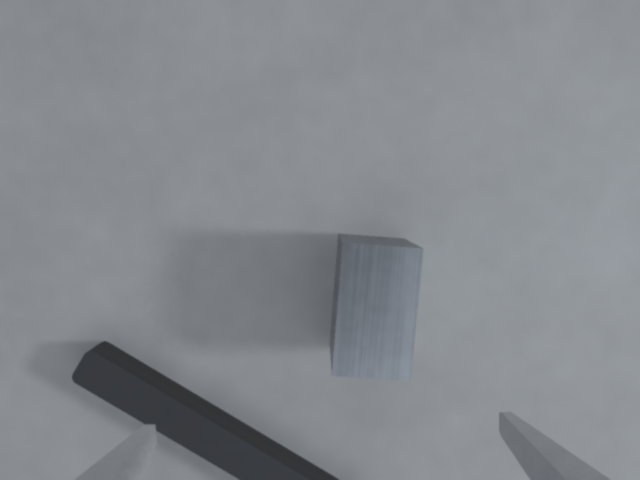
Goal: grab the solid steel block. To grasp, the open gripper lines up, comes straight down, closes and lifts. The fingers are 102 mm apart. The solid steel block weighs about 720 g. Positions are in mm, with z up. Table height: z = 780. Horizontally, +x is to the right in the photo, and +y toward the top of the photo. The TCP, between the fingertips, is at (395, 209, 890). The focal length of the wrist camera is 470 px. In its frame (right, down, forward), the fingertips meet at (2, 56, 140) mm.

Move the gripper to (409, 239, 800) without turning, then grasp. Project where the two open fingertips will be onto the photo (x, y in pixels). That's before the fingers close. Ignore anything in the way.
(248, 279) and (459, 271)

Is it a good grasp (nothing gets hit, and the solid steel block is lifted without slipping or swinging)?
Yes.

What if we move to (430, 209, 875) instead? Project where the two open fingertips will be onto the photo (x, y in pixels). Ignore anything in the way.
(278, 410) and (588, 399)

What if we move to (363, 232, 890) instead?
(44, 357) and (392, 344)

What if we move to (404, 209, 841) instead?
(221, 371) and (475, 362)

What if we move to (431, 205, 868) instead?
(283, 412) and (578, 401)
